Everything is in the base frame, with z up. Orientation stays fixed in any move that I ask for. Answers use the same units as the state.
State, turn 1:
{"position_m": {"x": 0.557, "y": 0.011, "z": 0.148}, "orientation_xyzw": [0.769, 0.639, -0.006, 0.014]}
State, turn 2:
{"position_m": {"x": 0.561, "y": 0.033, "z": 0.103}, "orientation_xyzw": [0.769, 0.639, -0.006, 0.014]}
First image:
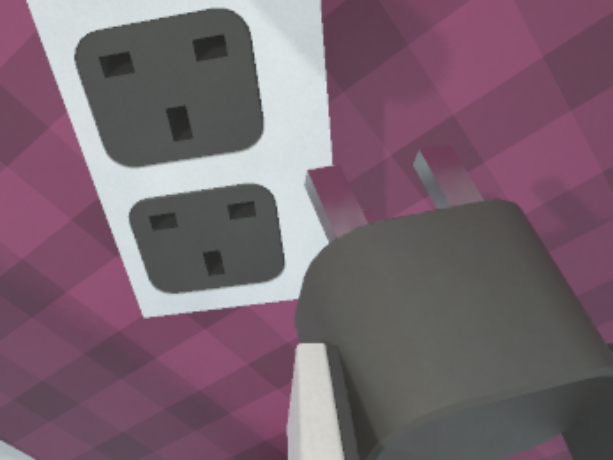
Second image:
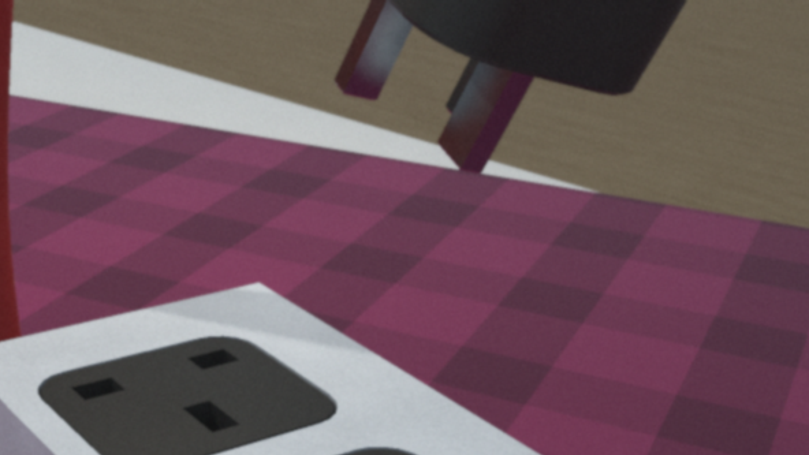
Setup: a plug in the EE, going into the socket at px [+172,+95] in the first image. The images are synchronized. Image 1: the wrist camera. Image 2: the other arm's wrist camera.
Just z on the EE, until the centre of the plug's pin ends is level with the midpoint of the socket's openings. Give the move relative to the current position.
{"x": 0.000, "y": 0.000, "z": -0.040}
